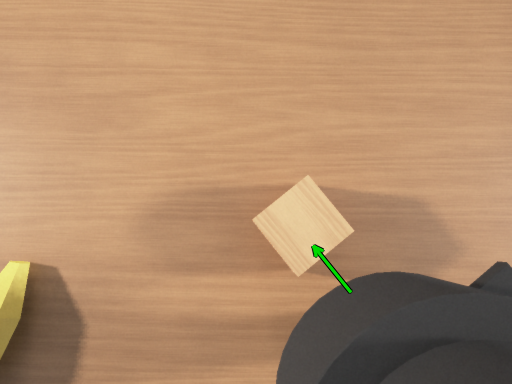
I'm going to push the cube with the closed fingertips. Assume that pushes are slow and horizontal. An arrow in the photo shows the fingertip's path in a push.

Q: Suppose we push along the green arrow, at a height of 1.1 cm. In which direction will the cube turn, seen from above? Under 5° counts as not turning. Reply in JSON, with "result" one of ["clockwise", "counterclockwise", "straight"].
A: {"result": "straight"}
